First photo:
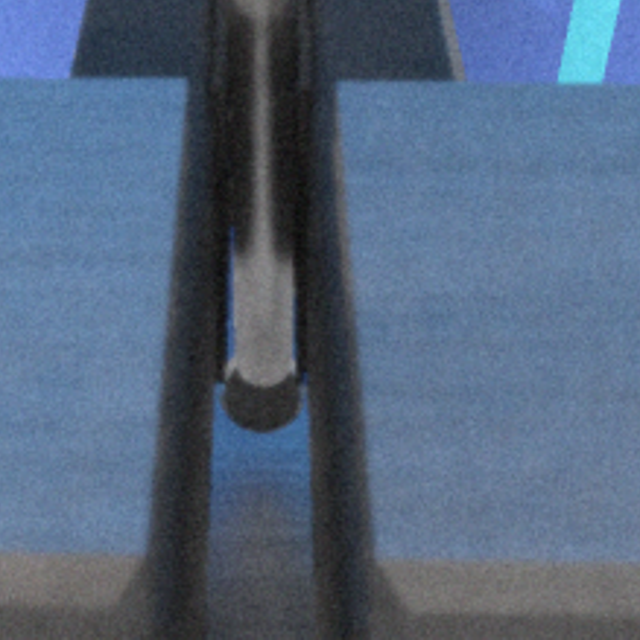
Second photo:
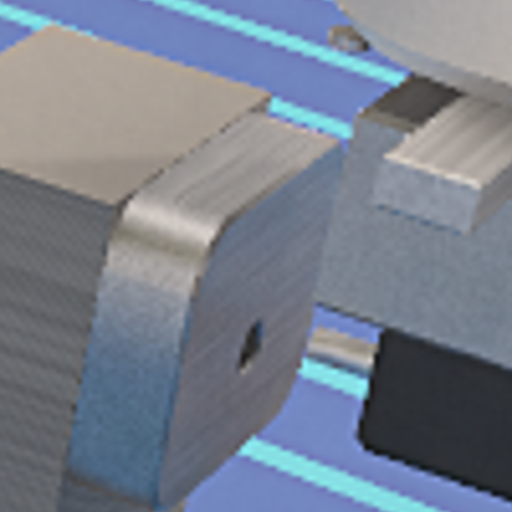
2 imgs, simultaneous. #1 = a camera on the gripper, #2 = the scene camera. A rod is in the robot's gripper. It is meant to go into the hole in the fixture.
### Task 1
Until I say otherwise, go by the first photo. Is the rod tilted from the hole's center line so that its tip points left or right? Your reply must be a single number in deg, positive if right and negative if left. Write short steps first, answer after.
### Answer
Tip at (263, 358)
30 mm back along its center line: (261, 35)
If it were straight, that would be at (264, 32)
The difference has a component of 3.0 px left
At about 15.17 px/mm, that's 3.0 / 15.17 = 0.2 mm
Its tail end leans asin(0.2 / 30) = 0° that way
=> 0
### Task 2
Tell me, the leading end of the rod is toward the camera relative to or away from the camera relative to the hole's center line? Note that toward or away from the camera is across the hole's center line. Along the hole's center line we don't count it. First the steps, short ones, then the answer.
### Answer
The first photo: tip at (263, 358), hole at (262, 388)
The second photo: tip at (314, 343), hole at (251, 347)
Let g be the gap along the axis, d the offset away from the first photo's camera, and s the offset to the right in the first photo
s ≈ 0.1 mm
In the first photo it looks 1.9 mm out along the axis: 0.59 g + 0.81 d = 1.9
In the second photo it looks 7.0 mm out along the axis: 0.96 g + 0.12 d - 0.25 s = 7.0
Solving: g = 7.7 mm, d = -3.3 mm
=> Toward
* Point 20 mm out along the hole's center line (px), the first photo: (262, 197)
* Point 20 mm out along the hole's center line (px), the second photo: (404, 399)
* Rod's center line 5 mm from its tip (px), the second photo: (353, 355)
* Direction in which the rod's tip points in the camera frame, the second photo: [-0.88, -0.34, 0.34]
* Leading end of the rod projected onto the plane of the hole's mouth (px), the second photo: (255, 323)
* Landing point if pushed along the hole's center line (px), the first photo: (263, 429)
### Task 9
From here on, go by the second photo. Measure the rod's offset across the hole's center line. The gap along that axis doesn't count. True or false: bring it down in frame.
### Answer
True
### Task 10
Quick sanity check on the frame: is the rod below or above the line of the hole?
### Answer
Above
